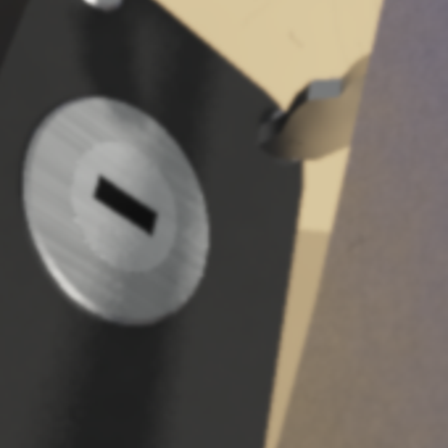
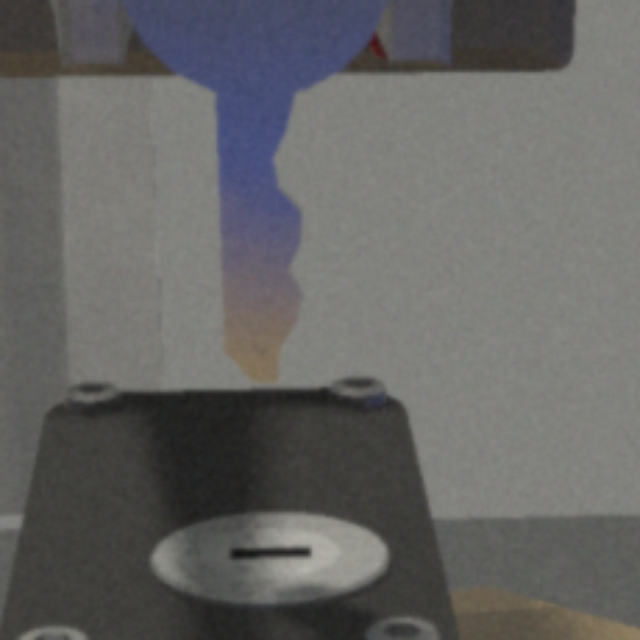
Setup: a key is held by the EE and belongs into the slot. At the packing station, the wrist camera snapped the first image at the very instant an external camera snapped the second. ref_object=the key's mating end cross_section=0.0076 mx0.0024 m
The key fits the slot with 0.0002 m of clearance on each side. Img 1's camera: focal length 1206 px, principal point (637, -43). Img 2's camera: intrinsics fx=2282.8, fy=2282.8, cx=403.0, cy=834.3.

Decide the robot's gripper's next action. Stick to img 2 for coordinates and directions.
It's lined up and straight, so slide it straight in.
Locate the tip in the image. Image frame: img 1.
(266, 141)
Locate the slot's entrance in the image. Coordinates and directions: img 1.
(125, 206)
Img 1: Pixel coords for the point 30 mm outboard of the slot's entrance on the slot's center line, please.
(371, 95)
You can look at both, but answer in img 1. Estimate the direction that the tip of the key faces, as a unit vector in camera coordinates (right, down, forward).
[-0.88, 0.40, 0.27]
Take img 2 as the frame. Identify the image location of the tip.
(265, 378)
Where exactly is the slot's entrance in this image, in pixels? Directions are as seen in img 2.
(270, 553)
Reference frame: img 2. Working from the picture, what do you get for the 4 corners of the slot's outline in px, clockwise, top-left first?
(229, 548), (310, 546), (312, 557), (229, 559)
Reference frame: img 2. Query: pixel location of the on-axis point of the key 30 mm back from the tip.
(256, 48)
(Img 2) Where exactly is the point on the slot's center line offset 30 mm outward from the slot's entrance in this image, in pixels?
(262, 248)
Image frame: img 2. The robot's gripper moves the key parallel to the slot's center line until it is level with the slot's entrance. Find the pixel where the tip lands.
(270, 553)
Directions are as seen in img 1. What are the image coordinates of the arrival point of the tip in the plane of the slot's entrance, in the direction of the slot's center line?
(126, 205)
